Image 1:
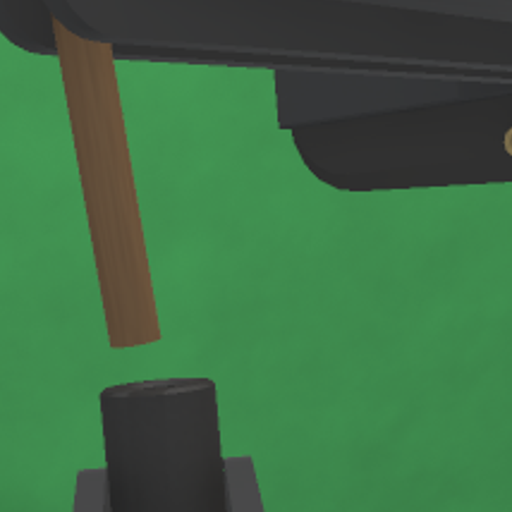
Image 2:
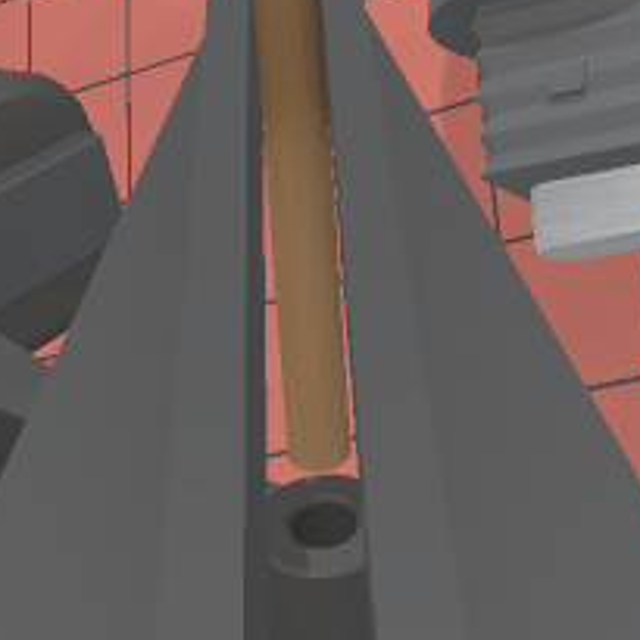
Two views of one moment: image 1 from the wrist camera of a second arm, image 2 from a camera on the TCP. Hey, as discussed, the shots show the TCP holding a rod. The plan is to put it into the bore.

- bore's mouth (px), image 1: (157,384)
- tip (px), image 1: (135,342)
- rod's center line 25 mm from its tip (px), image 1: (90,81)
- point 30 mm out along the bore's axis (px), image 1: (127,75)
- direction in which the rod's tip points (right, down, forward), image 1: [0.16, 0.97, 0.17]
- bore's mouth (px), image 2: (323,520)
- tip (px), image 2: (319,453)
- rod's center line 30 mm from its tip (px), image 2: (294,96)
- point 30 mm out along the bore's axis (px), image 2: (298,185)
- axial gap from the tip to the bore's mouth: 4.5 mm
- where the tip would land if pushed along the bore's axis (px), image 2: (323,499)
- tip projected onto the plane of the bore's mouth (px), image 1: (140,388)

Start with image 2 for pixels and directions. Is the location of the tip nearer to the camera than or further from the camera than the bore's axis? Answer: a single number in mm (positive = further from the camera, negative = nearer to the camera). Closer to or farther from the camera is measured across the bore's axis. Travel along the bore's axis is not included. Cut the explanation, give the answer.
+2.3

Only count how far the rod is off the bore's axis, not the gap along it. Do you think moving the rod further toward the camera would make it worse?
No

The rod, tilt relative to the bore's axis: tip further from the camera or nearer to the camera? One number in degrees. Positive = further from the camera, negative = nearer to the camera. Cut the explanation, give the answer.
-6

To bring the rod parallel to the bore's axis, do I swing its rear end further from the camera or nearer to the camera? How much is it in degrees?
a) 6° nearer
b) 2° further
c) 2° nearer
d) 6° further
a

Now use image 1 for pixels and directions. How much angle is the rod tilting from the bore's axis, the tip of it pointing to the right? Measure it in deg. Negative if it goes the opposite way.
+4

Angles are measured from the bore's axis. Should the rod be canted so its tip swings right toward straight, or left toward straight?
Left
